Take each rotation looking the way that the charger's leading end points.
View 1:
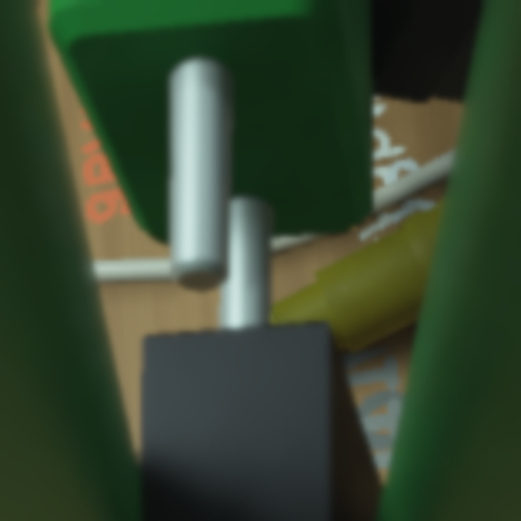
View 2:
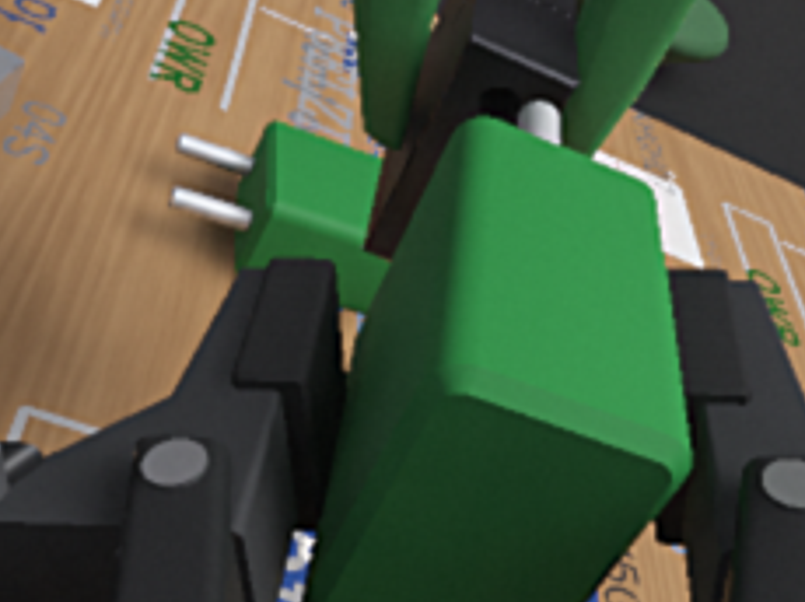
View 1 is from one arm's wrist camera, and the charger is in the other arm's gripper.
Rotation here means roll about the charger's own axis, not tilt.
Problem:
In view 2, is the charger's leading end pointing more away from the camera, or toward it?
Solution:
away
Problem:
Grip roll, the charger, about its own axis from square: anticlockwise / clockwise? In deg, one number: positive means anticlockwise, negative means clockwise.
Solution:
-24
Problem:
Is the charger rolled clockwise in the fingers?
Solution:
yes
